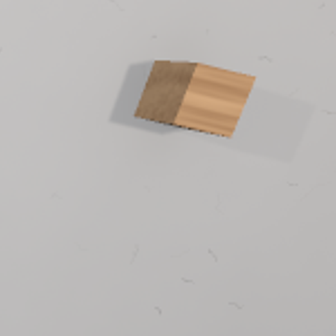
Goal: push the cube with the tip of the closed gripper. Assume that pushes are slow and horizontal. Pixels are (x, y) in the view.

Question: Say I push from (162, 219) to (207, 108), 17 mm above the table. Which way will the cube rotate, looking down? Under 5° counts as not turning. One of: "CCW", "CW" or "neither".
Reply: CCW
